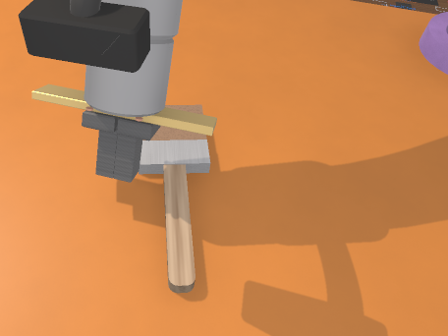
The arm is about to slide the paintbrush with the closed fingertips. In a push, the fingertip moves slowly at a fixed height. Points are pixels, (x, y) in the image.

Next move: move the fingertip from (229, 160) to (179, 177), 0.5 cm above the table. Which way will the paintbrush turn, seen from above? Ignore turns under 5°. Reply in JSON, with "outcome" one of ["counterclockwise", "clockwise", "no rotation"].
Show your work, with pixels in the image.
In the image, it goes mostly left.
The center of mass is at (173, 163).
The push's line passes below the center of mass.
Pushing left, below the center of mass, turns it clockwise.
Answer: {"outcome": "clockwise"}
